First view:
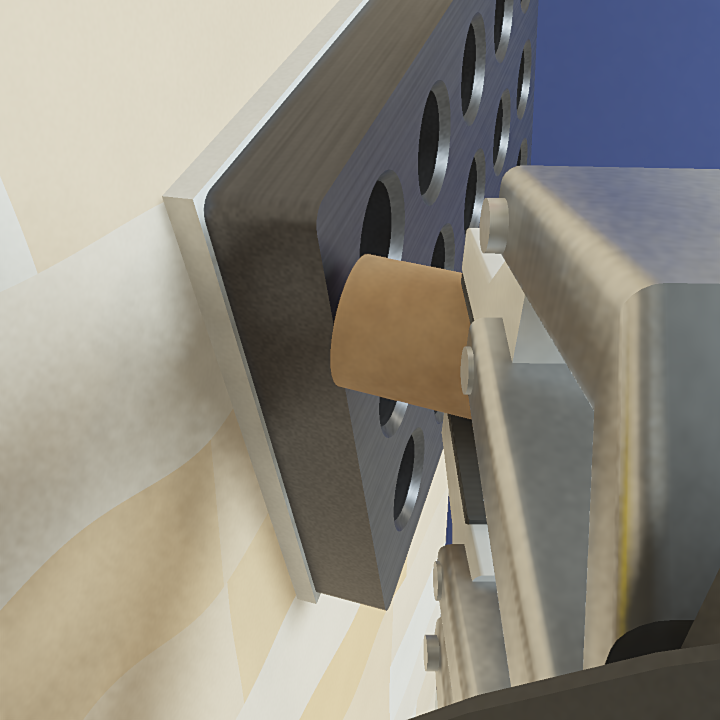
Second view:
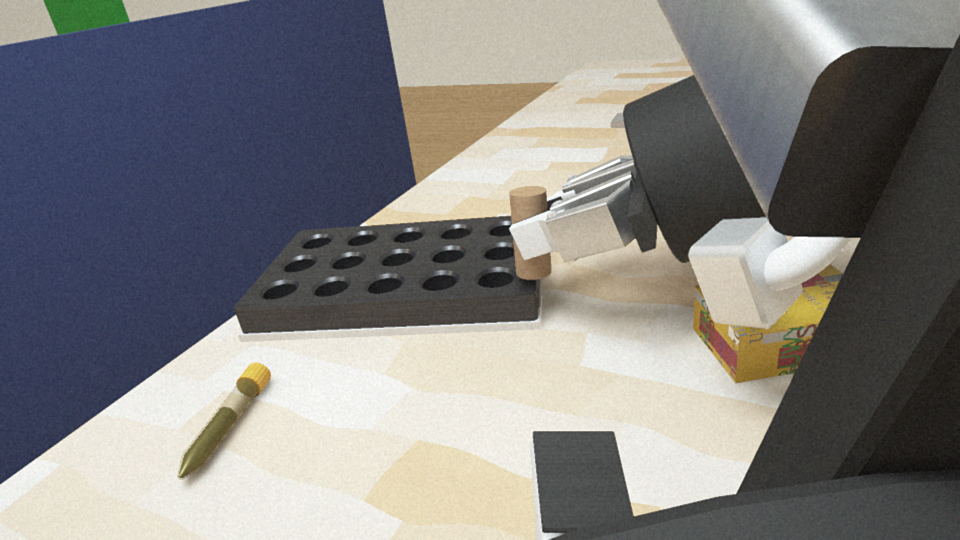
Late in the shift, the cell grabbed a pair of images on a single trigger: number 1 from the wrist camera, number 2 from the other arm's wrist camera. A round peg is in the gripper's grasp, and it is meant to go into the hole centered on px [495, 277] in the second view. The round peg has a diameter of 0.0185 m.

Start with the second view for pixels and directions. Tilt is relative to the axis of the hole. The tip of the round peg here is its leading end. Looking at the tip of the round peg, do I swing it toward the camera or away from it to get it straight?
Away
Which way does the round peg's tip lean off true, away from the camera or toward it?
Toward
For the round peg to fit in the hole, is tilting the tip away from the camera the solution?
Yes
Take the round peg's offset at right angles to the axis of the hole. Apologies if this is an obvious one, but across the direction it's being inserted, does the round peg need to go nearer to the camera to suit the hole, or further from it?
further
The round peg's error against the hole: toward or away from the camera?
Toward
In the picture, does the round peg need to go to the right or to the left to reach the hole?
It needs to go to the left.
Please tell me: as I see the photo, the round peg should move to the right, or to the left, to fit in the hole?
To the left
